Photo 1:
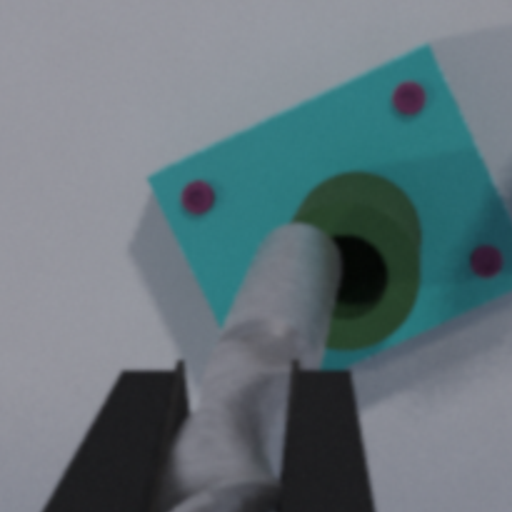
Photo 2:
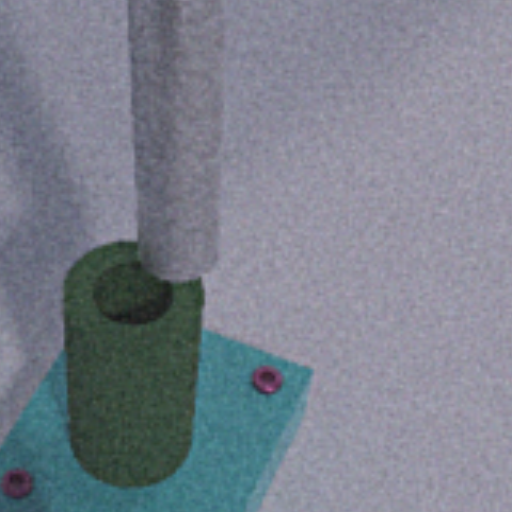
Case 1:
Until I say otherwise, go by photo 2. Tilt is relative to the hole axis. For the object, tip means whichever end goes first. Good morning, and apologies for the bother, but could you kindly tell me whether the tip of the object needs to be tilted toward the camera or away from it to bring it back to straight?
Away
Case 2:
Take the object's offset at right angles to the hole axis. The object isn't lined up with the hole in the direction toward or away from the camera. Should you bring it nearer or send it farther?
Nearer
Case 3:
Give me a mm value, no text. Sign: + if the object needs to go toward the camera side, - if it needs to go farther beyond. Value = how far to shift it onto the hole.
1.5
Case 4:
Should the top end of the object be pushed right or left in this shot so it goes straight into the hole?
Right.
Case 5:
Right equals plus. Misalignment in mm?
5.4 mm
